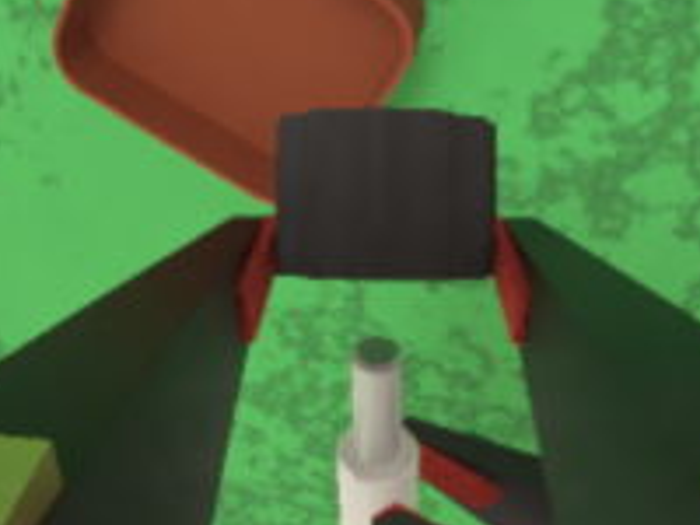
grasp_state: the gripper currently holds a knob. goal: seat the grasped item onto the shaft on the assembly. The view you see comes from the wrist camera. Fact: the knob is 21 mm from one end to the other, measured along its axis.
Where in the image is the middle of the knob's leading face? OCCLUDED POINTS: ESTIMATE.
(384, 274)
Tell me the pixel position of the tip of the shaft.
(377, 350)
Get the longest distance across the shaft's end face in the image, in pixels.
41 px
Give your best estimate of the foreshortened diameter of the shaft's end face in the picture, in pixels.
29 px
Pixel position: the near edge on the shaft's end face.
(377, 365)
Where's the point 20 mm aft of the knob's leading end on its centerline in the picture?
(386, 131)
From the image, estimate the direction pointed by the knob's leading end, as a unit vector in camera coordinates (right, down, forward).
[-0.01, 1.00, 0.00]
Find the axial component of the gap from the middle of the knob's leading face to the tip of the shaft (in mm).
16.9 mm
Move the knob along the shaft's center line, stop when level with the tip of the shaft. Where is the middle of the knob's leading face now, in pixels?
(383, 358)
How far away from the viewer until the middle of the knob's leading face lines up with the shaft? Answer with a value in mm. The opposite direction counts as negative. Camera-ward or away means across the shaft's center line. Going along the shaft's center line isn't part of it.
1.7
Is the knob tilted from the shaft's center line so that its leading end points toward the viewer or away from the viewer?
Toward
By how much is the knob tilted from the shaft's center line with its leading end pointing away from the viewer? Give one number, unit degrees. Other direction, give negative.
-37
